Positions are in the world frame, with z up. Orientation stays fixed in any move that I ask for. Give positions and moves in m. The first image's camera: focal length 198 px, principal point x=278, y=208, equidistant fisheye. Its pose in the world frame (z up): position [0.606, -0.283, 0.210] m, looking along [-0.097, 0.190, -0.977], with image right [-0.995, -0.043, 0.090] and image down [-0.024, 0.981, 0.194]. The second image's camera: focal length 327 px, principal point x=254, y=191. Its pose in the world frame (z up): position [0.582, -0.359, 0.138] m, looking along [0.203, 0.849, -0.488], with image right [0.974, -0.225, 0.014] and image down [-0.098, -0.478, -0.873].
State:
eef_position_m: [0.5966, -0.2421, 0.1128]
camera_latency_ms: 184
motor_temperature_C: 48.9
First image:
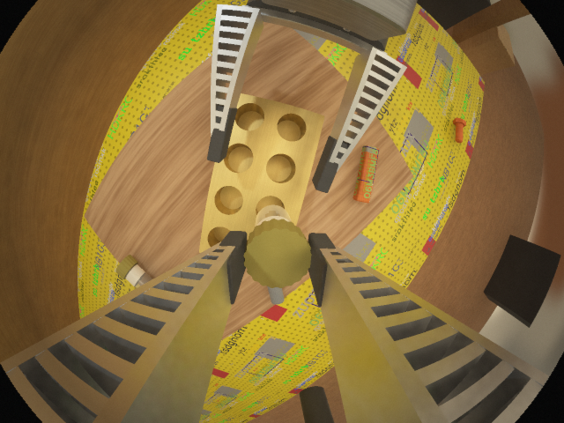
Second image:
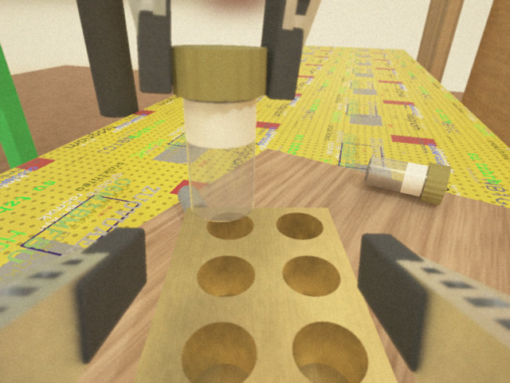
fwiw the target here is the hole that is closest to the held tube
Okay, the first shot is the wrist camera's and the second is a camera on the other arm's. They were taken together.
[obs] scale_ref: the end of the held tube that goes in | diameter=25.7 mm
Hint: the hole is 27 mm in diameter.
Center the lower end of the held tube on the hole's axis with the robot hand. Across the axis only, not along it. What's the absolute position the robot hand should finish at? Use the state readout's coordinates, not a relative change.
[0.5968, -0.2432, 0.1128]
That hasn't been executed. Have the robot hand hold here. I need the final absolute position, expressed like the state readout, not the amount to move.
[0.5966, -0.2421, 0.1128]
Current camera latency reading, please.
184 ms
